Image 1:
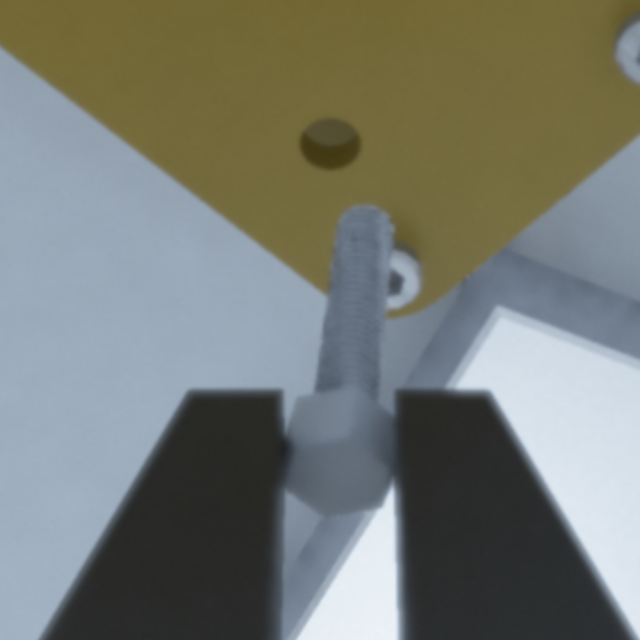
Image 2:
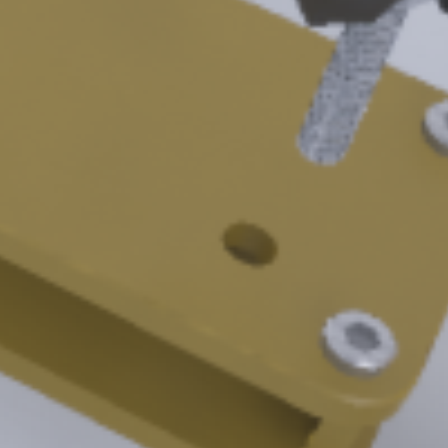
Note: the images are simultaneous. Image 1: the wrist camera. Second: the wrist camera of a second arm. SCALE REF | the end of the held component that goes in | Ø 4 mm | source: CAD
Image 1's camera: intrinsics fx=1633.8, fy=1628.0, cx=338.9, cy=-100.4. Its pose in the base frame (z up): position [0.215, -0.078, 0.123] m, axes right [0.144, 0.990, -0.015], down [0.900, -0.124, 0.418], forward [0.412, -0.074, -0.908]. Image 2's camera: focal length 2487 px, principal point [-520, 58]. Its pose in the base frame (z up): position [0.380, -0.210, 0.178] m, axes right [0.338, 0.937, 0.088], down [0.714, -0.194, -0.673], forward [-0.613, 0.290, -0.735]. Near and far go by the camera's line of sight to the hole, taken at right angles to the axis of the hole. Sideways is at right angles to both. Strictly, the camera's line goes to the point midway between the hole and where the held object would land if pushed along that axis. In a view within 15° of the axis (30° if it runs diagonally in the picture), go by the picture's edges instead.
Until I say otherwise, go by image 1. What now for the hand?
Tilt the held component's back end 4° right, pivoting on its tip. Shift the held component 2.7 mm left and 0.8 mm farther from the camera. Then guide it straight in.
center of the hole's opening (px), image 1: [330, 144]
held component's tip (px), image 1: [365, 226]
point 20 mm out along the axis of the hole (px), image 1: [324, 313]
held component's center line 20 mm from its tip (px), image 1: [342, 430]
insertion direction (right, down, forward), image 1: [0.02, -0.42, 0.91]
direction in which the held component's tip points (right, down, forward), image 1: [0.08, -0.42, 0.91]
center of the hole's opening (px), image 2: [250, 244]
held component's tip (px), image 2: [320, 147]
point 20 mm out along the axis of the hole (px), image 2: [329, 88]
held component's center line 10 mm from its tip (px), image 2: [355, 66]
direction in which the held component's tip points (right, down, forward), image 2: [-0.02, 0.66, 0.75]
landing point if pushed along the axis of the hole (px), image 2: [275, 234]
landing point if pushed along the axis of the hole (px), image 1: [365, 136]
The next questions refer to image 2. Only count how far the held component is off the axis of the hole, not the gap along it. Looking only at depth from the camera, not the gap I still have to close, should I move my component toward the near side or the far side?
Toward the near side.
